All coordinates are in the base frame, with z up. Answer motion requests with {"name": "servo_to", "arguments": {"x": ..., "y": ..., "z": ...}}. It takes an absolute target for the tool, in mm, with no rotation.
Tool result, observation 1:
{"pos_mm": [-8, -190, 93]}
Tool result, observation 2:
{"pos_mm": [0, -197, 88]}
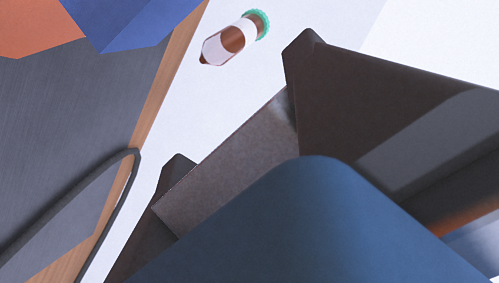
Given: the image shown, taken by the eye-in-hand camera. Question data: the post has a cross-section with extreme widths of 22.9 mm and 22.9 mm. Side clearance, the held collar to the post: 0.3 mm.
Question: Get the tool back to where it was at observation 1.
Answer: {"name": "servo_to", "arguments": {"x": -8, "y": -190, "z": 93}}
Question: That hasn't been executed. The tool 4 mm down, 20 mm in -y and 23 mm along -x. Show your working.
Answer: Now at [0, -197, 88]
Move by [-23, -20, -4]
x: 0 - 23 = -23
y: -197 - 20 = -217
z: 88 - 4 = 84
=> {"name": "servo_to", "arguments": {"x": -23, "y": -217, "z": 84}}
